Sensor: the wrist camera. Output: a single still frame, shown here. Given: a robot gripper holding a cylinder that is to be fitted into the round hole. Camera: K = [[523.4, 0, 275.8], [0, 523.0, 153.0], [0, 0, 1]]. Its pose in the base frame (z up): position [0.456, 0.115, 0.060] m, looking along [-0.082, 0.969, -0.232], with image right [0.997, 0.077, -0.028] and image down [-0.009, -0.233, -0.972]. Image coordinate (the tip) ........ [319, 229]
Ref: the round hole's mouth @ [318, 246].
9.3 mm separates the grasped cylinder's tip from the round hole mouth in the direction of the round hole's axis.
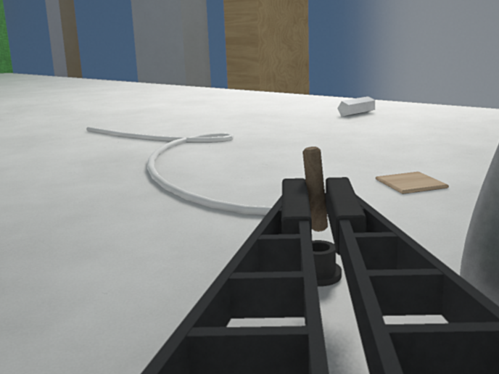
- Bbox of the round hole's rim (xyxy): [307, 242, 329, 251]

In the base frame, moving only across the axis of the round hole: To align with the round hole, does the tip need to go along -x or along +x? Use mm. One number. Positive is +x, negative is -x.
-1
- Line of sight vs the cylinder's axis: 68°
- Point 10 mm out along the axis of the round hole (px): [318, 220]
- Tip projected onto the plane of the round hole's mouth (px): [319, 254]

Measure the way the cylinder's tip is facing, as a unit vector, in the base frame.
[0.09, 0.01, -1.00]

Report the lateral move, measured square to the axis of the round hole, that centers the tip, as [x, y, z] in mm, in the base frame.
[-0.5, 6.6, 0.0]
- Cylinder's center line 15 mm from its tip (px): [315, 187]
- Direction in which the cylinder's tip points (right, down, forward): [0.11, 0.97, 0.23]
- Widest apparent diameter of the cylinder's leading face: 12 px
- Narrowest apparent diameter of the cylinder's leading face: 5 px

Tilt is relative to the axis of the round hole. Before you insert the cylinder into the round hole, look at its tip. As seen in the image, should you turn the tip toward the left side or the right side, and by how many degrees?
The left side, 5 degrees

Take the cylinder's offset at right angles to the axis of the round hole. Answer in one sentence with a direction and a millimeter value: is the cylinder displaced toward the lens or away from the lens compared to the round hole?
It is displaced 7 mm toward the lens.
